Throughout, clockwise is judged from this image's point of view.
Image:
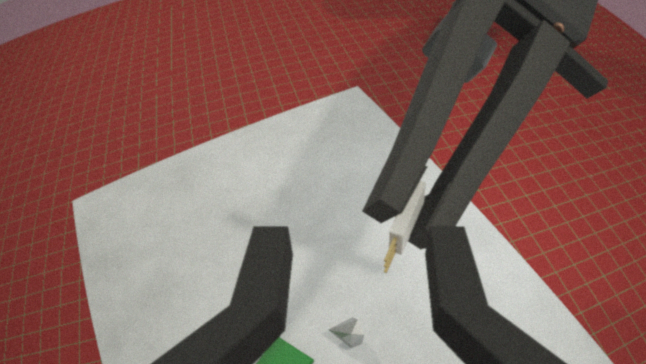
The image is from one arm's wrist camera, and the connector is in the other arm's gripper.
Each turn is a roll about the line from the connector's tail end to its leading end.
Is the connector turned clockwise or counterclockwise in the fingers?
Counterclockwise
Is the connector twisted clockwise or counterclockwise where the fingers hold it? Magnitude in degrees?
Counterclockwise, 27°
